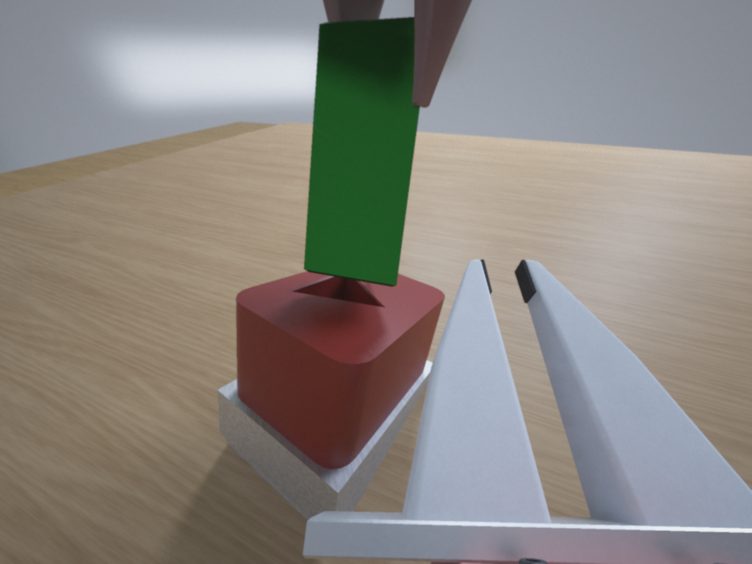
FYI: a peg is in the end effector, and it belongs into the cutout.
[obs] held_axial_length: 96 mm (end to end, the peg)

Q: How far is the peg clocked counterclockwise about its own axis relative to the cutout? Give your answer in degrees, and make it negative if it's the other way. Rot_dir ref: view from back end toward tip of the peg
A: -15
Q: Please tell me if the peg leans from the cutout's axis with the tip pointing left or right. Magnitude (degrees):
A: 3 degrees right
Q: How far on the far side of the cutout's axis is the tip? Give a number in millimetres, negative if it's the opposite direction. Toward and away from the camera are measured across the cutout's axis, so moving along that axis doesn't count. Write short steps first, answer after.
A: Tip at (357, 275), cutout at (341, 287)
Gap along the axis ≈ 10.0 mm
Pushed straight in, it lands at (354, 294)
Its miss has a component of 5.0 px towards the camera
Scale that way ≈ 0.88 px/mm
Offset = 5.0 / 0.88 = 5.7 mm
=> -5.7
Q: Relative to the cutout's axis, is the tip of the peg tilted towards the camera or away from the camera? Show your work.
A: If it were straight, the peg would be seen about 68° from end-on
It's seen about 79° from end-on
Its back end leans 79 - 68 = 11° away from the camera, so its tip points towards the camera
=> Towards
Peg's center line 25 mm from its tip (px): (363, 220)
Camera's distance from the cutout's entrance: 14.1 cm
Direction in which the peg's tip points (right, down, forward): [-0.11, 0.97, 0.20]
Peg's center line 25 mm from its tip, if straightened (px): (366, 221)
